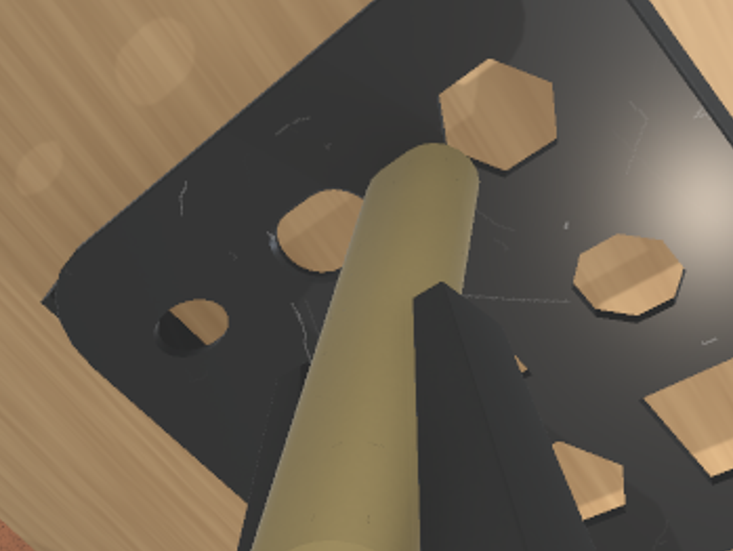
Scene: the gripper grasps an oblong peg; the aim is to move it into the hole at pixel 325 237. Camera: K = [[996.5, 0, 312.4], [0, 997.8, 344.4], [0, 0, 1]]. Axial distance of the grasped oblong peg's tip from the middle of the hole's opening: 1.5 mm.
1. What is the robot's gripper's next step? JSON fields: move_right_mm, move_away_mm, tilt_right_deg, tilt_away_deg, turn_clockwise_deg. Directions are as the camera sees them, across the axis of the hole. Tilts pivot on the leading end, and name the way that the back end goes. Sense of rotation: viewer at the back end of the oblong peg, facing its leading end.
{"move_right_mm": -12.0, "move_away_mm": 15.9, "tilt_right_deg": -1, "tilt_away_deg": -1, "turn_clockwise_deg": 0}
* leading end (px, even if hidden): [422, 187]
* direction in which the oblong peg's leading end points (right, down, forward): [0.21, -0.63, 0.75]
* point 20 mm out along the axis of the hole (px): [296, 308]
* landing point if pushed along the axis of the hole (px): [424, 182]
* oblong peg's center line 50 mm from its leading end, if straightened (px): [360, 402]
